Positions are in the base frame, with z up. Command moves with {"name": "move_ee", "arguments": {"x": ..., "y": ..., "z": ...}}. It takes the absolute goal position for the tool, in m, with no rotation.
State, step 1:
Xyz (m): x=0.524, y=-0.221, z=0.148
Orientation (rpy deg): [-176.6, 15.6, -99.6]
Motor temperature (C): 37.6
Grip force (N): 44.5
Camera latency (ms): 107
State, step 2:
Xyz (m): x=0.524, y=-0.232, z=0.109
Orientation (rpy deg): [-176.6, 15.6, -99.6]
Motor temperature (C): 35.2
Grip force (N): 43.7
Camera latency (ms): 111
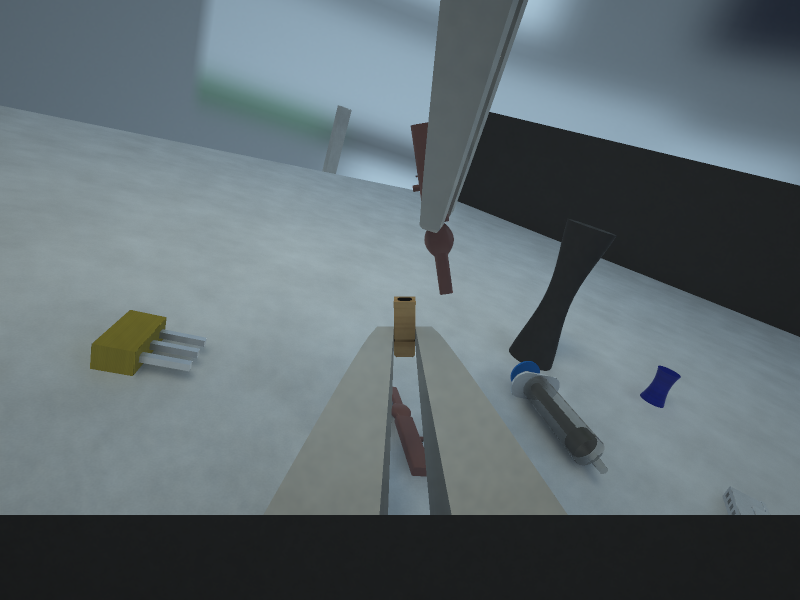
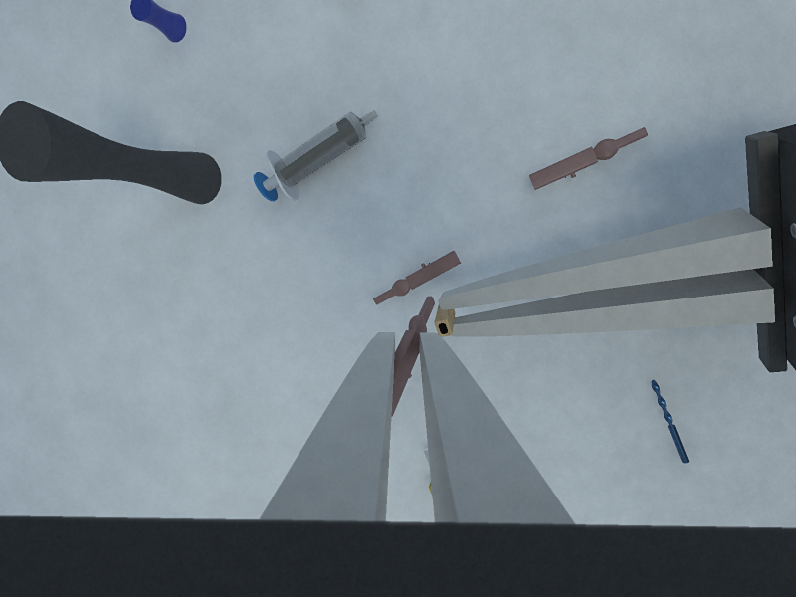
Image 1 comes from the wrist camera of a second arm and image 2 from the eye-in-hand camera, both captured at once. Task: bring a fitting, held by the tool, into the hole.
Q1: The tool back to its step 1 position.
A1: {"name": "move_ee", "arguments": {"x": 0.524, "y": -0.221, "z": 0.148}}
